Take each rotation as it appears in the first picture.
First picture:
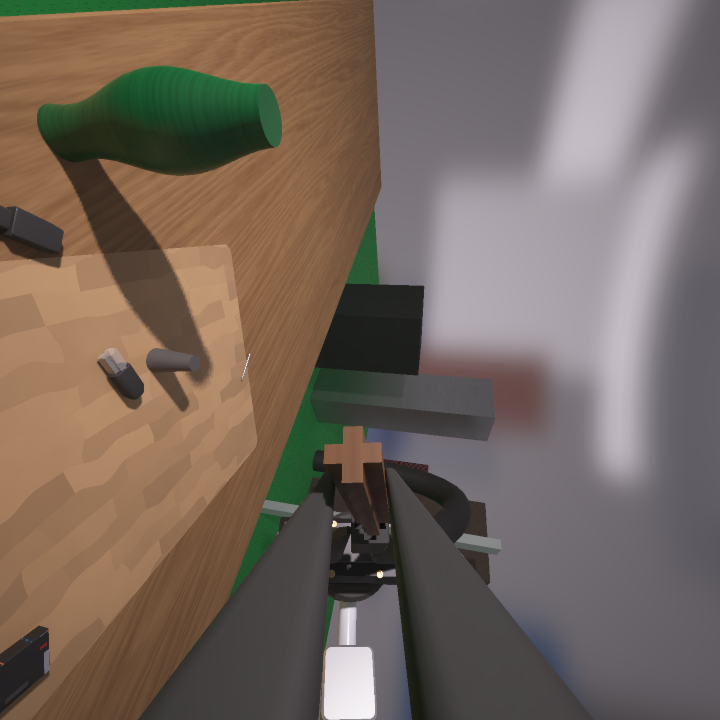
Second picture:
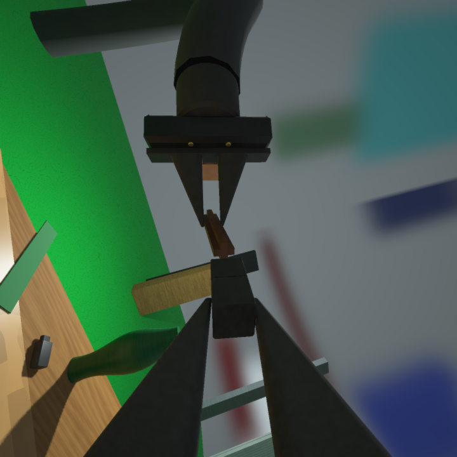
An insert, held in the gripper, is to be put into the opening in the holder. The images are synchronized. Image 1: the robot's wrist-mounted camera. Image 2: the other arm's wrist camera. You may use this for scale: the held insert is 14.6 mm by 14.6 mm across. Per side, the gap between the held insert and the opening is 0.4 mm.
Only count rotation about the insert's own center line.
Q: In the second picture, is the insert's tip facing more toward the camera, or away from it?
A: Toward
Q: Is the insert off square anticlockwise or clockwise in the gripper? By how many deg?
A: 0°
